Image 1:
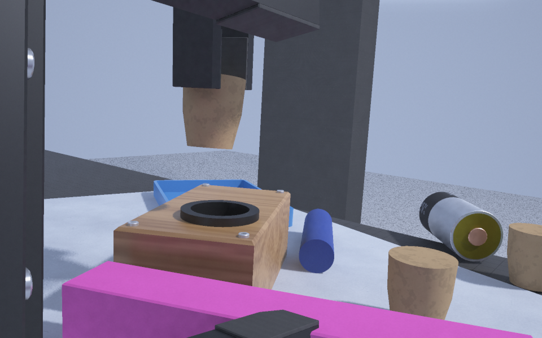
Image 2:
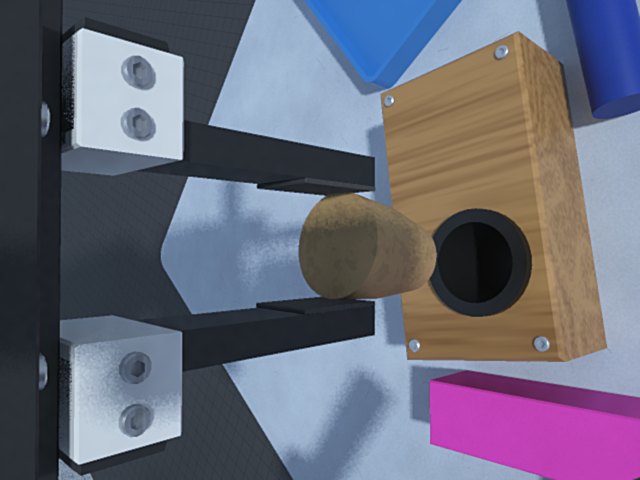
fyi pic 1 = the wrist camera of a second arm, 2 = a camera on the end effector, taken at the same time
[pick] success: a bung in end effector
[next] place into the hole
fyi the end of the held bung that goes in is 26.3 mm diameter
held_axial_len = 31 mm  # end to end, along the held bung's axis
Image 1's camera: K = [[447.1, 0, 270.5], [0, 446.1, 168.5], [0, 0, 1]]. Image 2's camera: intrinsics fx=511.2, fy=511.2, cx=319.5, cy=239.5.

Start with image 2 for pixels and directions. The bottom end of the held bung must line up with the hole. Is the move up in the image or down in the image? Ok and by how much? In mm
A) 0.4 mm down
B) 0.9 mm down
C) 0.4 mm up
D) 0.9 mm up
B
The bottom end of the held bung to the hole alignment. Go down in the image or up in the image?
down
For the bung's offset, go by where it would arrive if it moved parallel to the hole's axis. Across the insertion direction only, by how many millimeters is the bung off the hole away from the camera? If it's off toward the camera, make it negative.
+6.7 mm
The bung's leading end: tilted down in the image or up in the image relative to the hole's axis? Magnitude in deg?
5° down
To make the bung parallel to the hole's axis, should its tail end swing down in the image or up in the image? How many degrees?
5° down
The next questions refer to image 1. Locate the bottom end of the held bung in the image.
(209, 147)
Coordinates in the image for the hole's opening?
(220, 208)
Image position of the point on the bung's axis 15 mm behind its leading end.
(212, 114)
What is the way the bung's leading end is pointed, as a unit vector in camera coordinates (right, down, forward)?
[-0.08, 1.00, 0.06]
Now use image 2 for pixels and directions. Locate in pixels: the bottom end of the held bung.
(407, 257)
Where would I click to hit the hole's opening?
(473, 262)
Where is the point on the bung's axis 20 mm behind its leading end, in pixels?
(363, 249)
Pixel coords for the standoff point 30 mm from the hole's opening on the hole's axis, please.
(420, 261)
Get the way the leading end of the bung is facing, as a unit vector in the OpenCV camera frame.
[0.71, 0.13, 0.69]
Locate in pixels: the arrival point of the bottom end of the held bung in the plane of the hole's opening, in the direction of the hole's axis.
(455, 259)
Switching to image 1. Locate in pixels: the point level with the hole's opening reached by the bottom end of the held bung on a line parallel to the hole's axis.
(207, 206)
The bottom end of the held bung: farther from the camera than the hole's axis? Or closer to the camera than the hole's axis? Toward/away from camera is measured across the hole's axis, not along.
farther
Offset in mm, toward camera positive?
-3.7 mm
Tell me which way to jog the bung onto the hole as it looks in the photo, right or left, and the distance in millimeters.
Right, 5.7 millimeters
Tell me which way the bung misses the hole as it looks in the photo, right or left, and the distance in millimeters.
Left, 5.7 millimeters
